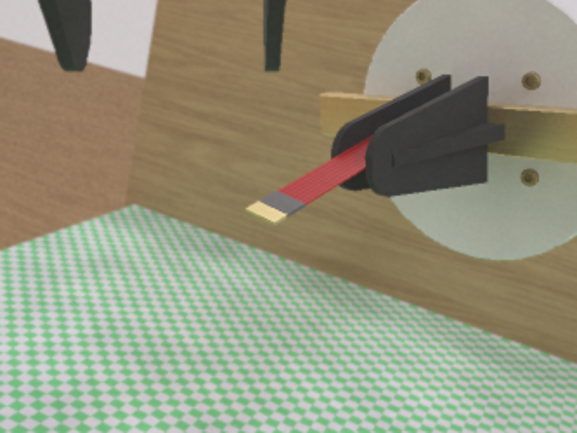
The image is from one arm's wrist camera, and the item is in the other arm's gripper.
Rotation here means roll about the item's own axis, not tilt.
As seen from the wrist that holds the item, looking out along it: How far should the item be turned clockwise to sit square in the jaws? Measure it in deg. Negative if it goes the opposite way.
+12
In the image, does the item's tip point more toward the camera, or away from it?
Toward
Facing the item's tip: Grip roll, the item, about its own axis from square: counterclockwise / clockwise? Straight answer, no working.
Clockwise
